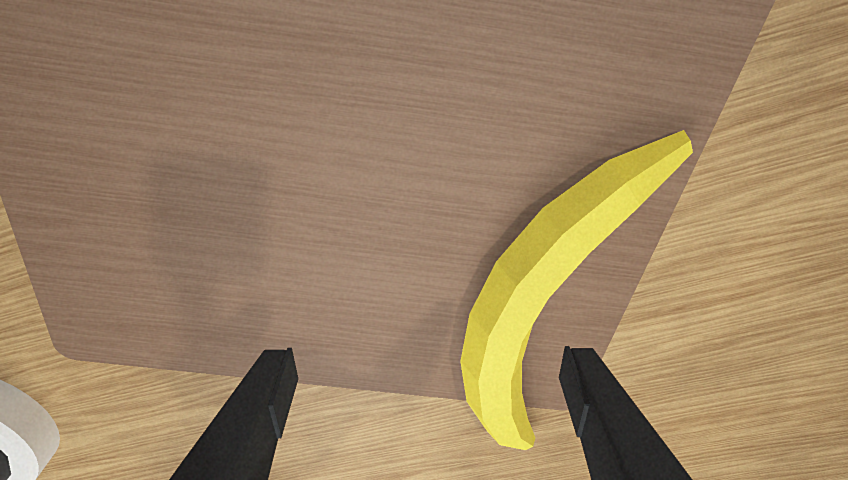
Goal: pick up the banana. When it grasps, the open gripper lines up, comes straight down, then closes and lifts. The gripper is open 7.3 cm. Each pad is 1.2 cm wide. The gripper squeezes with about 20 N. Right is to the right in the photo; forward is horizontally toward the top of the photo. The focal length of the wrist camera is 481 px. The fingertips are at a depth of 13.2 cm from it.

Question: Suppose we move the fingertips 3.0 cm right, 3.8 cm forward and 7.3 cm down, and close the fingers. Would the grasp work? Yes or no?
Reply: No

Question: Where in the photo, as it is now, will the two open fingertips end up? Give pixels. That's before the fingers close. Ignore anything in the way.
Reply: (410, 137) and (613, 136)

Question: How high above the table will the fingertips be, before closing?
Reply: 1.0 cm

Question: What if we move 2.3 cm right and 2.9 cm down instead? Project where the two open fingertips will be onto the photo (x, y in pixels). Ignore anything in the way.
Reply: (387, 297) and (611, 296)

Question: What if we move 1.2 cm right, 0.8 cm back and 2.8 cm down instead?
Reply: (353, 317) and (573, 315)

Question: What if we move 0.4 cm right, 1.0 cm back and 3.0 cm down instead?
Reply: (331, 319) and (546, 317)
